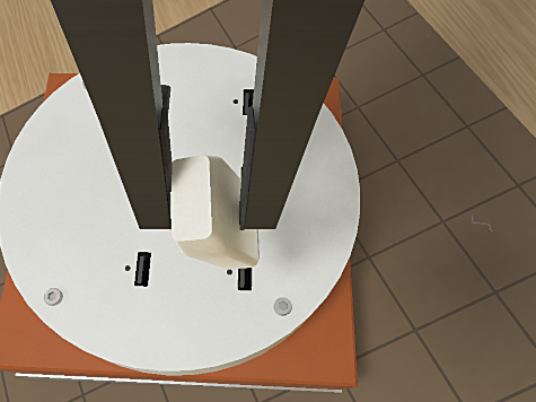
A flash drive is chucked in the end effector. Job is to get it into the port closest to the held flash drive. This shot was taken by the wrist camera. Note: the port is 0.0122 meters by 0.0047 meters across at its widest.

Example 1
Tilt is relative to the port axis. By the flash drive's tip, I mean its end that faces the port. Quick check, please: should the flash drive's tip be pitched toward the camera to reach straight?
Yes

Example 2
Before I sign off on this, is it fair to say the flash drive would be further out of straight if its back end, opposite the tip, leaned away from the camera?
No

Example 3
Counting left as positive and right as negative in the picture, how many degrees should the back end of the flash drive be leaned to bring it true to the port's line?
-15.6°

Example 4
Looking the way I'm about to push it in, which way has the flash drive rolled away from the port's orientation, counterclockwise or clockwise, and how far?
Counterclockwise, 2.9°.

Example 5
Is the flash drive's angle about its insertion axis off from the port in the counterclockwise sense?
Yes.
